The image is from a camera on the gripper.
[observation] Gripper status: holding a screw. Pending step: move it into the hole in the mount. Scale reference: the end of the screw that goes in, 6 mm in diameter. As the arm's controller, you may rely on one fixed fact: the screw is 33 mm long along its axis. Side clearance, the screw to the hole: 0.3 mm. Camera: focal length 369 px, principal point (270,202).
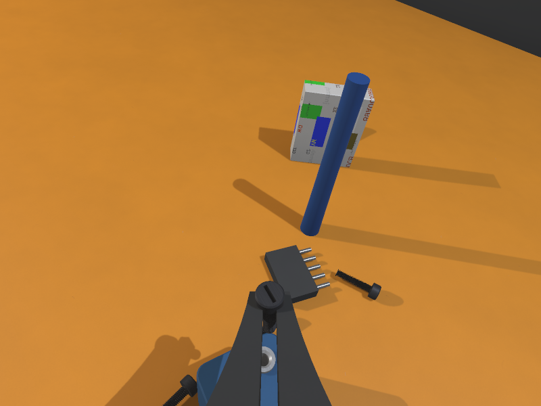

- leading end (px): (269,327)
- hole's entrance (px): (263,358)
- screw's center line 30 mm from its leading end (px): (269,297)
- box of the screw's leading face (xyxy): [263, 321, 275, 333]
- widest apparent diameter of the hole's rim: 13 px
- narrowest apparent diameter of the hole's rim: 13 px
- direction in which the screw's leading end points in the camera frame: [0.00, 0.64, 0.77]
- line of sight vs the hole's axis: 20 degrees
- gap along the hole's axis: 32.0 mm
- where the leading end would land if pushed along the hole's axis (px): (261,353)
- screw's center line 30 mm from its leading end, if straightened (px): (278,294)

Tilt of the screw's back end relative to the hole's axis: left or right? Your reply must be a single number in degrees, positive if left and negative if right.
+6

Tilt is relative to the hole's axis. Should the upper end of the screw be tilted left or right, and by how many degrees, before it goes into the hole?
Right, 6 degrees

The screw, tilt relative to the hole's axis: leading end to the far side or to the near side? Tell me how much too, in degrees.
far side, 4 degrees

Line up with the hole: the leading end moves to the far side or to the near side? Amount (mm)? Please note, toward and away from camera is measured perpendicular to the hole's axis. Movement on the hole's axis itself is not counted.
near side, 2.4 mm

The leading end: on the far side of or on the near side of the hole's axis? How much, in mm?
far side, 2.4 mm

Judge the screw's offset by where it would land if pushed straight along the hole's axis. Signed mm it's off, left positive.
1.3 mm

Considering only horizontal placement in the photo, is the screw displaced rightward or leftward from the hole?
It's displaced leftward.
